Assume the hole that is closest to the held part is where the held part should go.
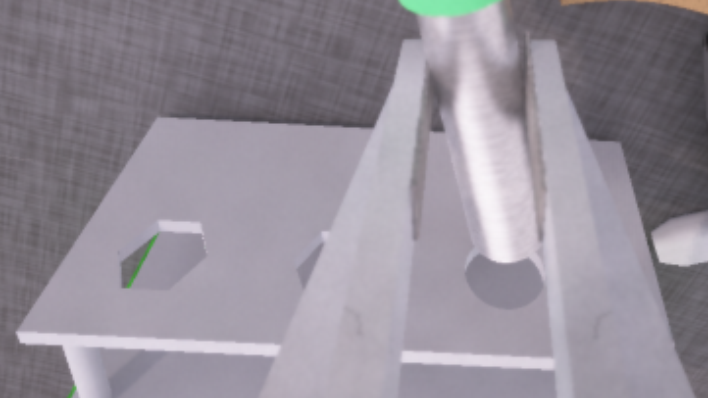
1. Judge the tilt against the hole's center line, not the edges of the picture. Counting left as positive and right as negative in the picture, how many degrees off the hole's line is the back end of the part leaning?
13°
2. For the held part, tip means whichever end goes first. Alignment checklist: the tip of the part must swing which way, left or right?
left
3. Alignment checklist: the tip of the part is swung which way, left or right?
right
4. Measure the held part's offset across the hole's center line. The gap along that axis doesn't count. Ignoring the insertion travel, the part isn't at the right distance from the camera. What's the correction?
Move it farther from the camera.
